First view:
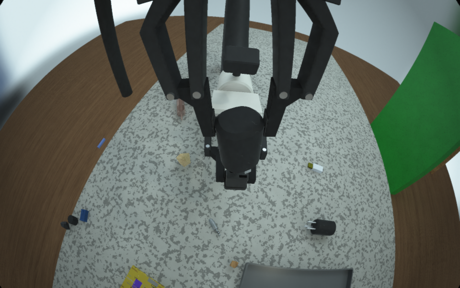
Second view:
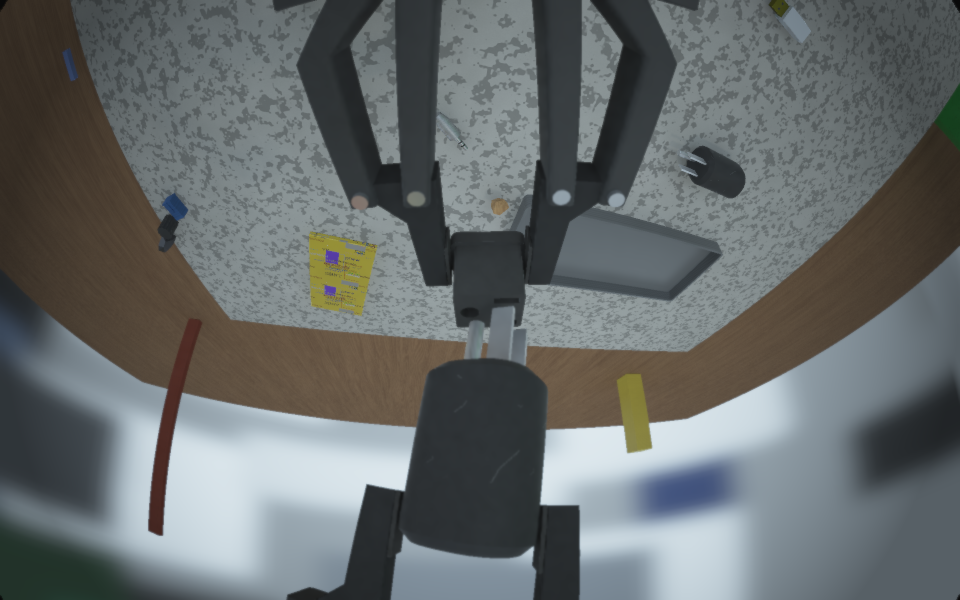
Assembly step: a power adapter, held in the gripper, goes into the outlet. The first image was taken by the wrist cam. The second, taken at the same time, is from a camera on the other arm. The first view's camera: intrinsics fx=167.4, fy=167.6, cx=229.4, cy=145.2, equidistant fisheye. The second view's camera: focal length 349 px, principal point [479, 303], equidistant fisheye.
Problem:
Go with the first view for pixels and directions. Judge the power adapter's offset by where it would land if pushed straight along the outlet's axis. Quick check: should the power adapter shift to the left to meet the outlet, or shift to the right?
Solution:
It should shift to the left.

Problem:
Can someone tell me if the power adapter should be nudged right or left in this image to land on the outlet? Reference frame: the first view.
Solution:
It should be nudged left.

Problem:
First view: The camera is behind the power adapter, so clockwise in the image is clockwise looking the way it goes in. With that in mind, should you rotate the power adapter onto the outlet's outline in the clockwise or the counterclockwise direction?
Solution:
Rotate it in the clockwise direction.

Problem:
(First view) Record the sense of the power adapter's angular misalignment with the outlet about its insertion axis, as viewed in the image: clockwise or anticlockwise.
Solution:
anticlockwise

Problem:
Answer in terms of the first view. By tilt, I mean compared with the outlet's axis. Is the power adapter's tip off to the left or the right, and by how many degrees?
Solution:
The right, 8°

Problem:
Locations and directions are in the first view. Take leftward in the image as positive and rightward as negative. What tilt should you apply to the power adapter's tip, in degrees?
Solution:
8°

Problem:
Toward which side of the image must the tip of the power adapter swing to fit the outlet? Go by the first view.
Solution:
Left
